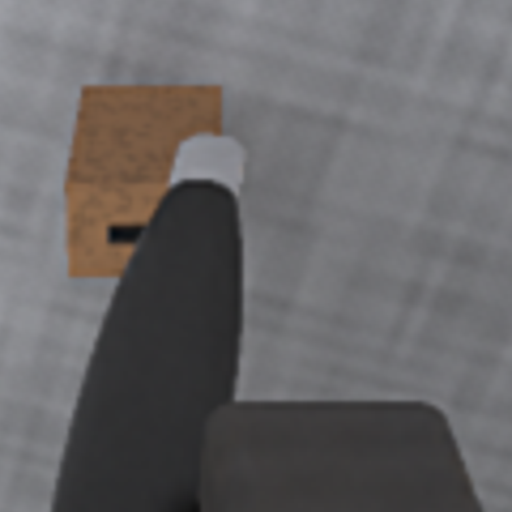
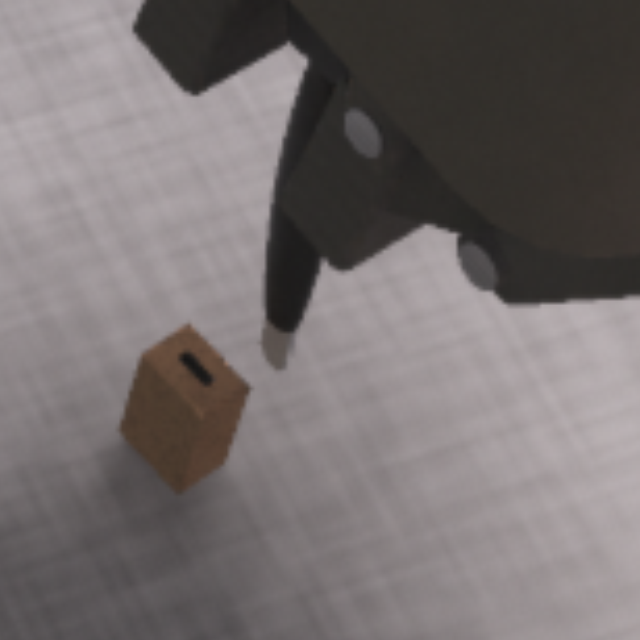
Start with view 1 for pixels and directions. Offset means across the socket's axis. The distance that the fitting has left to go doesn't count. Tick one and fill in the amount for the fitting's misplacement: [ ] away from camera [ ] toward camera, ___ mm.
Toward camera, 6.5 mm
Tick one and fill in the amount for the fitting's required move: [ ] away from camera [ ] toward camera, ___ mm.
Away from camera, 6.5 mm
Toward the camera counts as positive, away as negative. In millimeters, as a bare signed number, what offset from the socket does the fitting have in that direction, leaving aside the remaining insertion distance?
6.5
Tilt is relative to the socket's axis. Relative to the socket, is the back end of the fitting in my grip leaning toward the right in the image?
No
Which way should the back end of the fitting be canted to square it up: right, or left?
It should be canted right.
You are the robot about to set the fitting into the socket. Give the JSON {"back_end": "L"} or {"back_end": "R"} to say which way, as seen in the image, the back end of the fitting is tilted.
{"back_end": "L"}
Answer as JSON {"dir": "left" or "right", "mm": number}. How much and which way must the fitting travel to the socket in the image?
{"dir": "left", "mm": 3.9}
